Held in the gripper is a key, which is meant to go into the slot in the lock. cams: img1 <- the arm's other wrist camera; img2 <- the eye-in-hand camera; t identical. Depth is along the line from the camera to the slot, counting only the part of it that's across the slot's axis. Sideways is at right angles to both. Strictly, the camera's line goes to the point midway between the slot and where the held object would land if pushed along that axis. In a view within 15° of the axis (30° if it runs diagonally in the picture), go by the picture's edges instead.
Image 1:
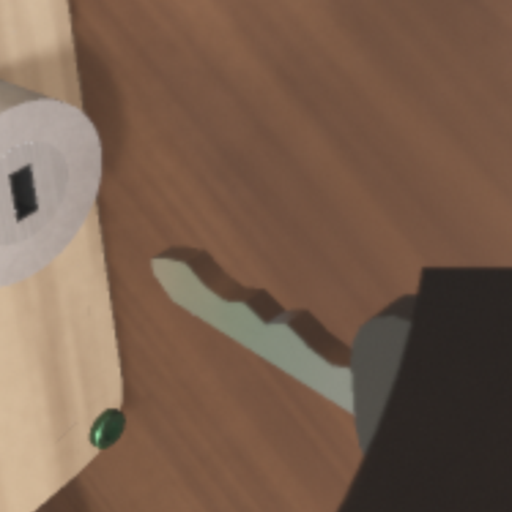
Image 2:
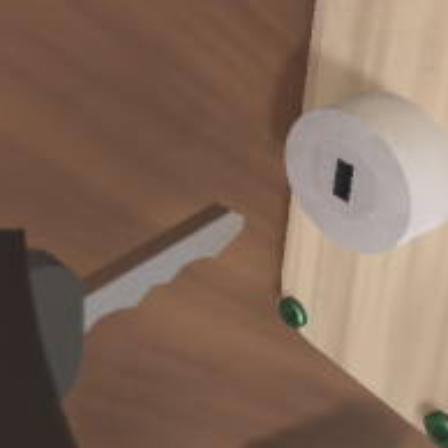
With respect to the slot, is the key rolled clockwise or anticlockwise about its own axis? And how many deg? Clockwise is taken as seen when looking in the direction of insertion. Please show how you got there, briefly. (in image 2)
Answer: Across its leading end, its midline runs from (228, 212) to (243, 222)
Matched to the slot, that would run from (228, 212) to (243, 222)
So it's rolled about 0°
Final answer: 0 degrees

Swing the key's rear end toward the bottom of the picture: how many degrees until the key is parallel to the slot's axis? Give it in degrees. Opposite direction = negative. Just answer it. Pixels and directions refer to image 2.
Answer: -6

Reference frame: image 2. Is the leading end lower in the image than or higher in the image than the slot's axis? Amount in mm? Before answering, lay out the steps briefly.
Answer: Leading end at (235, 217), slot at (343, 180)
Gap along the axis ≈ 22.3 mm
Pushed straight in, it lands at (342, 173)
Its miss has a component of 6.9 px toward the top of the picture
Scale that way ≈ 7.16 px/mm
Offset = 6.9 / 7.16 = 1.0 mm
Final answer: 1.0 mm higher

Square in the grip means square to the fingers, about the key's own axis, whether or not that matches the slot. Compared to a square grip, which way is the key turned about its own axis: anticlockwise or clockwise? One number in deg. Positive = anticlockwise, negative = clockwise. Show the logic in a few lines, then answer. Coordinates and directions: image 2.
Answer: Across its leading end, its midline runs from (228, 212) to (243, 222)
Square in the fingers, that would run from (228, 212) to (243, 222)
So it's rolled about 0°
Final answer: 0

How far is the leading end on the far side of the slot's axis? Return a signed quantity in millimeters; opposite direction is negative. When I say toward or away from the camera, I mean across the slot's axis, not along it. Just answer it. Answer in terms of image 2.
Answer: -0.7

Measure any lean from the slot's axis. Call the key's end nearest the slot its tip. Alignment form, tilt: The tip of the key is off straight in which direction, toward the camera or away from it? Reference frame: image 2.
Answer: The tip is off straight by 4° away from the camera.
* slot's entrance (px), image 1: (23, 192)
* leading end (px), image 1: (162, 259)
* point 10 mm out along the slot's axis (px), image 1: (81, 217)
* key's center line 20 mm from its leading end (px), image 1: (290, 335)
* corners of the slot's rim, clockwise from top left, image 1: (8, 174), (30, 162), (38, 210), (16, 223)
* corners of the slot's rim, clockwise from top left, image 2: (337, 157), (354, 166), (348, 203), (332, 193)
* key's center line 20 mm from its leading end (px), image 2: (134, 278)
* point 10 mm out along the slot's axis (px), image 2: (297, 199)
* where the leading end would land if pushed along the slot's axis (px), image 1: (26, 200)

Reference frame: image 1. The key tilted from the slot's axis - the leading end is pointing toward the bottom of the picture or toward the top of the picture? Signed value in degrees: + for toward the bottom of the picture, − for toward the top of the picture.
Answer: -5
